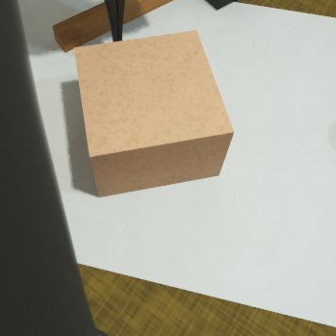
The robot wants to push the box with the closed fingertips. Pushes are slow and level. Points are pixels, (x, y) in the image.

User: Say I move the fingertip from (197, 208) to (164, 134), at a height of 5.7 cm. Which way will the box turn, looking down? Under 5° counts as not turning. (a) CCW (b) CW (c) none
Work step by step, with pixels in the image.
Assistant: In the image, it goes mostly up.
The center of mass is at (148, 113). Projected to the push's height, it's at (148, 99).
The push's line passes through the center of mass.
Pushing up, through the center of mass, slides it with almost no turn.
Answer: c
